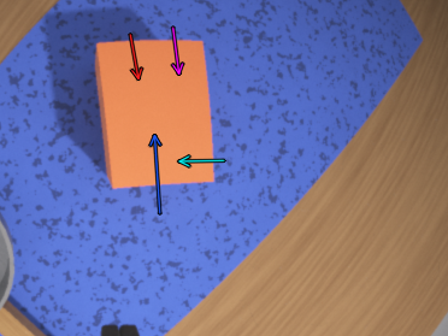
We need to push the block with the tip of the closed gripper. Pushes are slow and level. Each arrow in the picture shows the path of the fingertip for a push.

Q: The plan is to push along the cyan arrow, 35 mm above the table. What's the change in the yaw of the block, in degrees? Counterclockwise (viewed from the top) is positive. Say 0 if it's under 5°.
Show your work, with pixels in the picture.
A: The push goes from [224, 160] to [179, 161].
In the picture, it goes mostly left.
The center of mass is at [149, 114].
The push's line passes below the center of mass.
Pushing left, below the center of mass, turns it clockwise.
Answer: -20
